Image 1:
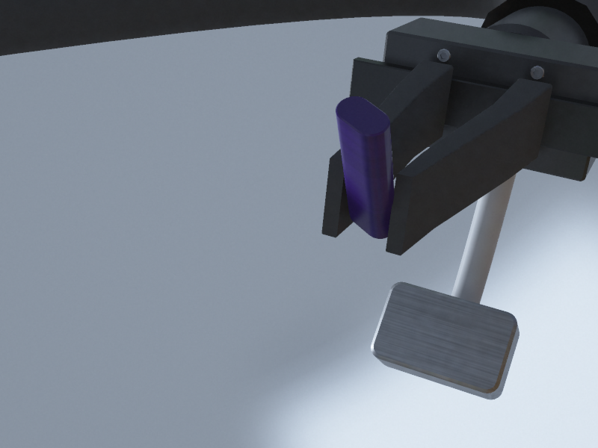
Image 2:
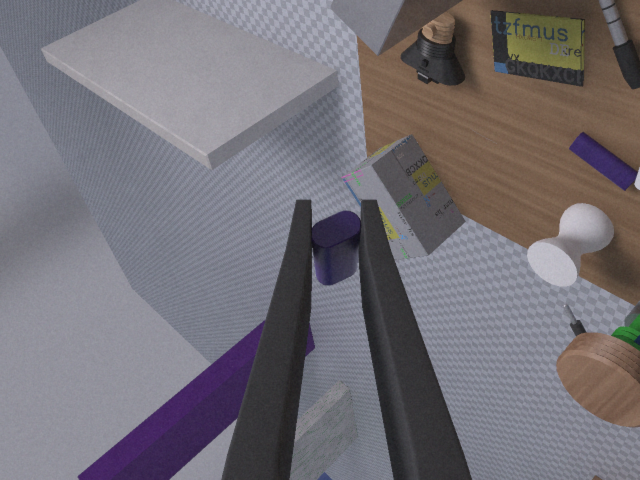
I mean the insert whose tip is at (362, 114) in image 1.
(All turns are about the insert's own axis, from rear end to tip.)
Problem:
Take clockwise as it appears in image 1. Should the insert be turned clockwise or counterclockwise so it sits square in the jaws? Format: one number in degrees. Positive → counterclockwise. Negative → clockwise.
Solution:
26

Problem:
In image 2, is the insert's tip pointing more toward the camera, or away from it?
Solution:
Away
